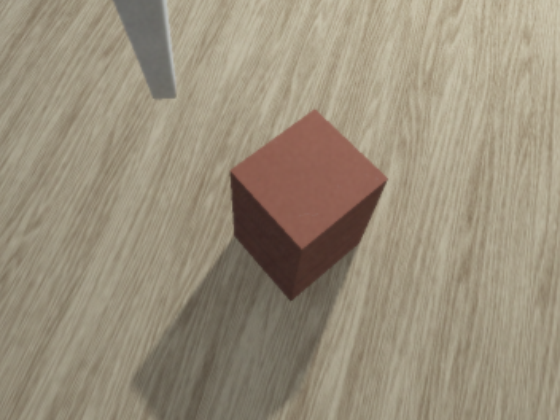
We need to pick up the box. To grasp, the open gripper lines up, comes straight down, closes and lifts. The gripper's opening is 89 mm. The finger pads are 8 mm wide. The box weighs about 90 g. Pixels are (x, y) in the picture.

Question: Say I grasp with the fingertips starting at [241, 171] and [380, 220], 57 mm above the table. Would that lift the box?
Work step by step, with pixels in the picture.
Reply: Way in: clear.
The fingers overlap it by 41 mm from their tips.
Width at the pads: 70 mm
Once gripped, the pads press on it about 25° from head-on.
Weight: about 90 g
Center of mass: [302, 210], 9 mm horizontally from the middle of where it's gripped
The pads can hold that.
Answer: Yes
